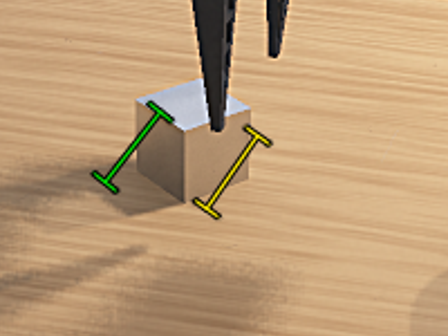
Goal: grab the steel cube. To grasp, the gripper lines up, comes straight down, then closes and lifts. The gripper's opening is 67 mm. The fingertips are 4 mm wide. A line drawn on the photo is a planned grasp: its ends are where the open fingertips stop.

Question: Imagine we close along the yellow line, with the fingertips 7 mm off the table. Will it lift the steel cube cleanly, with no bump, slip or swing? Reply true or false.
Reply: false
